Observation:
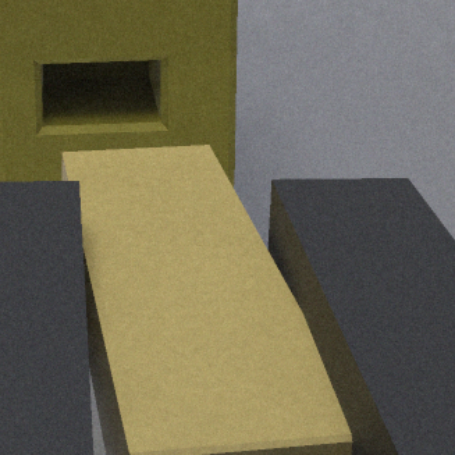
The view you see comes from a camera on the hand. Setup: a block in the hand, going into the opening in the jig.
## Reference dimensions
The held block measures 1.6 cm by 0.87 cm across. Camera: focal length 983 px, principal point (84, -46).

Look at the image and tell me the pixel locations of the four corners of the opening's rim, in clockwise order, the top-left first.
(40, 66), (161, 62), (161, 124), (42, 129)
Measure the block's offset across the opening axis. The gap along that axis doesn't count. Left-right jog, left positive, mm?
2.3 mm
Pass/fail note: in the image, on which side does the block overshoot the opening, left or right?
Right
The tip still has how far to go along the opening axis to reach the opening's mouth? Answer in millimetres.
30.2 mm
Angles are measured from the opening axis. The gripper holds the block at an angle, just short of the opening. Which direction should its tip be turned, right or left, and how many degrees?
Right, 5 degrees
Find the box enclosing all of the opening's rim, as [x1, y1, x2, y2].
[40, 62, 161, 129]
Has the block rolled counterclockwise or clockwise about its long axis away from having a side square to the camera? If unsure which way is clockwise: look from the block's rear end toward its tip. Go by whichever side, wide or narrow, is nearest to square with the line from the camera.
Clockwise
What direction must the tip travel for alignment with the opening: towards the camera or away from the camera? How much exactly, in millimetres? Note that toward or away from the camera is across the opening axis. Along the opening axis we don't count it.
Away, 2.4 mm
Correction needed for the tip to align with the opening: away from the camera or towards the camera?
Away
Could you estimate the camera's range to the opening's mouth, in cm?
13.8 cm
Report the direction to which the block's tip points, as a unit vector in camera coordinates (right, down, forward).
[-0.12, -0.25, 0.96]
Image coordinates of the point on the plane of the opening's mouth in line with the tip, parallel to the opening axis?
(116, 77)
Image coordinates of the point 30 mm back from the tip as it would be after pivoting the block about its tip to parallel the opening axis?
(167, 368)
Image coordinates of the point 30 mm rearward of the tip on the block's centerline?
(199, 364)
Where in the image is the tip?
(135, 183)
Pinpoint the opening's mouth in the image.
(101, 95)
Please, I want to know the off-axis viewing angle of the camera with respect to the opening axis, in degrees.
24 degrees
